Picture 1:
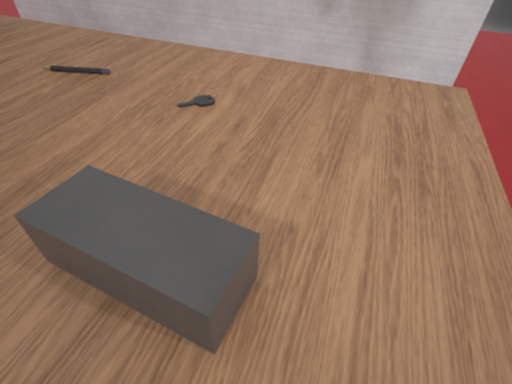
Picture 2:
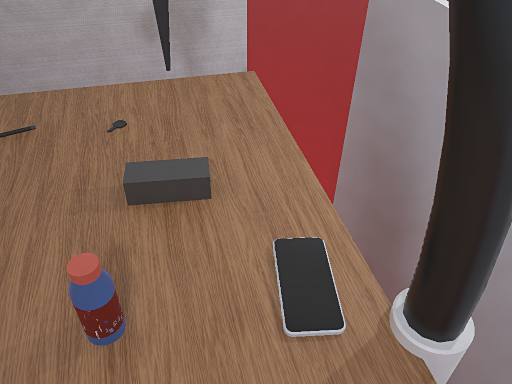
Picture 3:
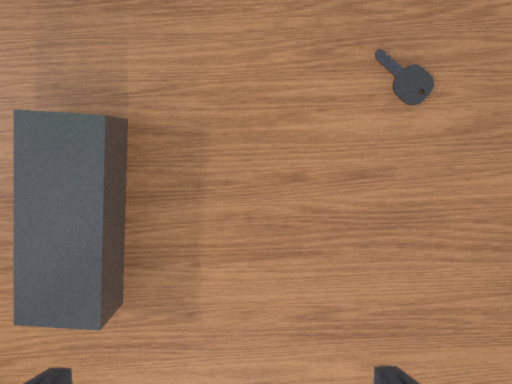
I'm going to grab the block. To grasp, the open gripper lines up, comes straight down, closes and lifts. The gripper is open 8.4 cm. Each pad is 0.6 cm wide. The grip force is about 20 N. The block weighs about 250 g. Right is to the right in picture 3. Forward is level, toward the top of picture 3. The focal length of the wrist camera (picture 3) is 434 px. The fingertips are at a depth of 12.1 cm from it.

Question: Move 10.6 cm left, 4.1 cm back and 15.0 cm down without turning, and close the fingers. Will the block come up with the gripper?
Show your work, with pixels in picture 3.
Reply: Open fingertips: [8, 311] and [141, 311]
Their height above the table: 2.4 cm
Way in: clear.
The fingers overlap it by 1.9 cm from their tips.
Width at the pads: 5.1 cm
Once gripped, the pads press on it head-on.
Weight: about 250 g
Center of mass: [73, 216], 6.2 cm horizontally from the middle of where it's gripped
The pads can hold that.
Answer: Yes

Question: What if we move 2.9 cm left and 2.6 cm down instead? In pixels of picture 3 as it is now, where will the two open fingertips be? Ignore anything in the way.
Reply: [21, 336] and [268, 334]

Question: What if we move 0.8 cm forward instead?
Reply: [71, 350] and [374, 348]

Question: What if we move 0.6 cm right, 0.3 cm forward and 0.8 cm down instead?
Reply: [102, 352] and [385, 351]

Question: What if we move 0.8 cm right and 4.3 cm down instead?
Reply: [142, 316] and [364, 315]

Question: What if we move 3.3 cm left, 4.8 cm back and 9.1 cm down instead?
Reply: [87, 370] and [255, 369]

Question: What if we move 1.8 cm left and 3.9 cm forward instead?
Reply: [0, 241] and [312, 239]

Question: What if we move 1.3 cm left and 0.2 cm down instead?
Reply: [30, 374] and [327, 372]
